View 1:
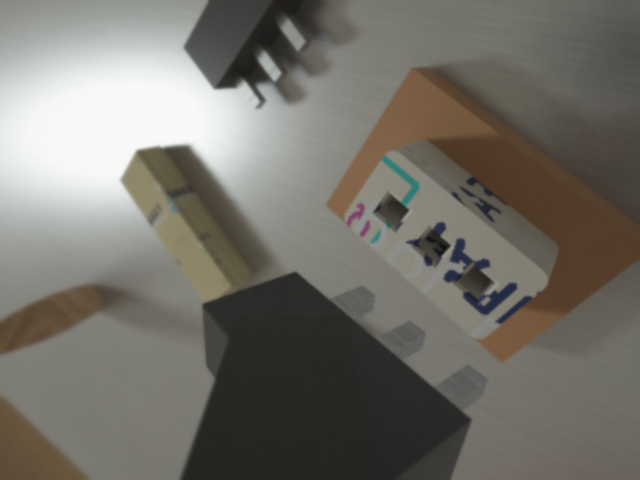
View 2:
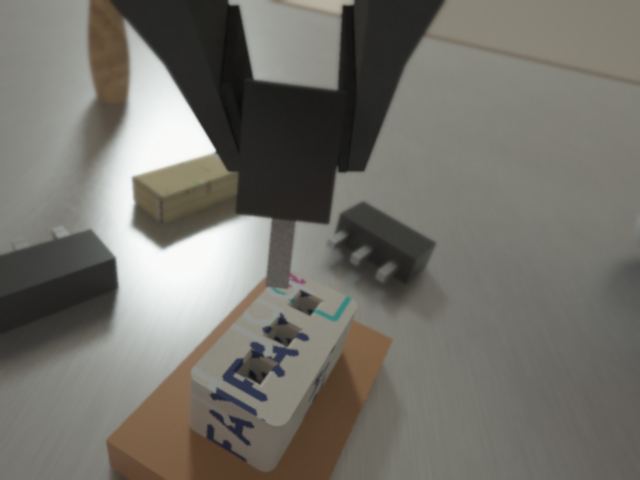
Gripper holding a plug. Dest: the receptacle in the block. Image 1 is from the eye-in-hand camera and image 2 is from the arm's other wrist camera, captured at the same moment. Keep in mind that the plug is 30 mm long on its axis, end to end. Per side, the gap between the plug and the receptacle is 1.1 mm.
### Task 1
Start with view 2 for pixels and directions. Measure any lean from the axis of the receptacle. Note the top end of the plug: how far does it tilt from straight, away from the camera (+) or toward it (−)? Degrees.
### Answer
20°
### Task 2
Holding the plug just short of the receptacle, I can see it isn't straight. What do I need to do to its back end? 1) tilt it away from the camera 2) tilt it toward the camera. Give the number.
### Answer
2
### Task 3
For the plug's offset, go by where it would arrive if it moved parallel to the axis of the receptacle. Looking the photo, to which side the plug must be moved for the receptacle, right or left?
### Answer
Right
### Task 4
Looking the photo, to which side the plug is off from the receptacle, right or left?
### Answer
Left
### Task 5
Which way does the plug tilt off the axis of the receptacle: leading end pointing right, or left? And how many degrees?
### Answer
Right, 5°
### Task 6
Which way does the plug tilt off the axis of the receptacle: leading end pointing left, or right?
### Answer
Right
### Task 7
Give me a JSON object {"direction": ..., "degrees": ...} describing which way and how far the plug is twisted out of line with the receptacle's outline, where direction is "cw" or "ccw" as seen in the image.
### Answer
{"direction": "ccw", "degrees": 24}
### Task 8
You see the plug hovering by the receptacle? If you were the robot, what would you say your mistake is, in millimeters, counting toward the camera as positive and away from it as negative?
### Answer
+8.0 mm
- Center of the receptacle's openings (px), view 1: [432, 246]
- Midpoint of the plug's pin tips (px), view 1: [415, 334]
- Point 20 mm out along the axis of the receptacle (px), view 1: [396, 281]
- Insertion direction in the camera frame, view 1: [0.53, -0.31, 0.78]
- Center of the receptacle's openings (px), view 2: [283, 332]
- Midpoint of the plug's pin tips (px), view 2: [281, 259]
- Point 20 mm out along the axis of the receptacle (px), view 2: [296, 268]
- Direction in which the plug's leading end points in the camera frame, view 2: [-0.12, 0.95, 0.28]
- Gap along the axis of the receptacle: 28.0 mm
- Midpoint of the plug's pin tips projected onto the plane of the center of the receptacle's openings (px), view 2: [263, 356]
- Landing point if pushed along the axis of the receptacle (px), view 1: [462, 273]
